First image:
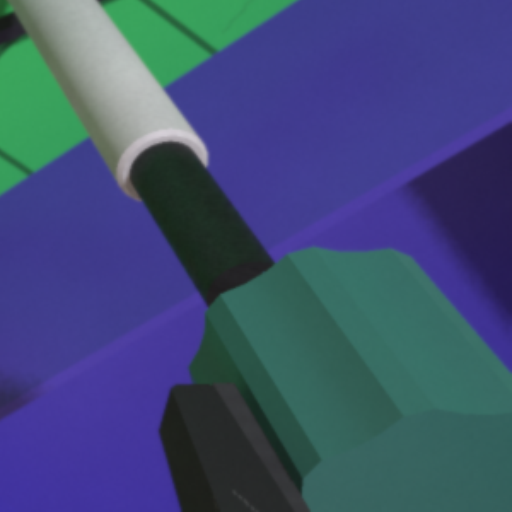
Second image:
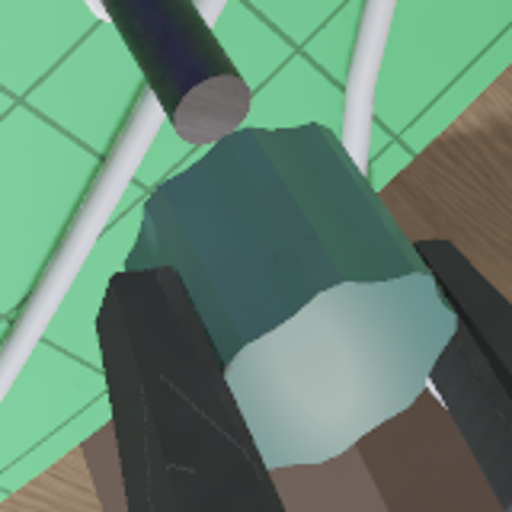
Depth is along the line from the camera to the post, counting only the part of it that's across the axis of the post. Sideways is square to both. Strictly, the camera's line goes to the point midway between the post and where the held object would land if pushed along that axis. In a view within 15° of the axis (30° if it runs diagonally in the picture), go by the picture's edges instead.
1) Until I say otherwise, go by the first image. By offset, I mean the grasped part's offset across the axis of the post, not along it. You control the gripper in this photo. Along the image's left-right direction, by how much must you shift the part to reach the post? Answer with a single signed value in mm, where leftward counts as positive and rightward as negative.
+3.0 mm
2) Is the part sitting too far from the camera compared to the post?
No
